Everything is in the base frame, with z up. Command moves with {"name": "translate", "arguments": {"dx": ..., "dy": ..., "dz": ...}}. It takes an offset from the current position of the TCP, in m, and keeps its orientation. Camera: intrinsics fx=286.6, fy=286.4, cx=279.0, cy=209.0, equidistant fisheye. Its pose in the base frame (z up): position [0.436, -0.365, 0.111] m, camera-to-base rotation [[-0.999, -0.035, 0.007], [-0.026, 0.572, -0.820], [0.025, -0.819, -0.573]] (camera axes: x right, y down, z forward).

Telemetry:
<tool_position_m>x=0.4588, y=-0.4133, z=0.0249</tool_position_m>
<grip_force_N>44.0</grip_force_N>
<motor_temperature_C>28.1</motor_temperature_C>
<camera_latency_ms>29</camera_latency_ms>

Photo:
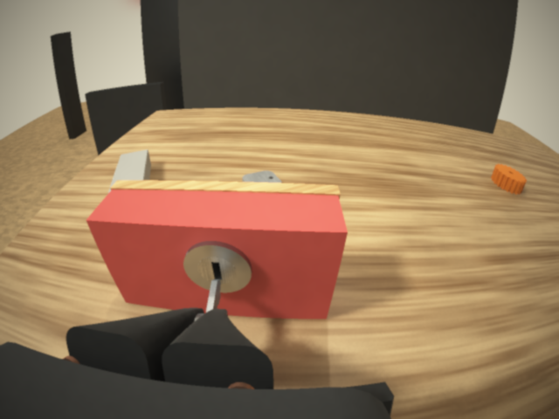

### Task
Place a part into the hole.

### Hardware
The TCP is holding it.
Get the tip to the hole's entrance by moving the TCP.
{"name": "translate", "arguments": {"dx": -0.0004, "dy": -0.0003, "dz": 0.0056}}
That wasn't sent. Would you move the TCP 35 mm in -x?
{"name": "translate", "arguments": {"dx": -0.0350, "dy": 0.0000, "dz": 0.0000}}
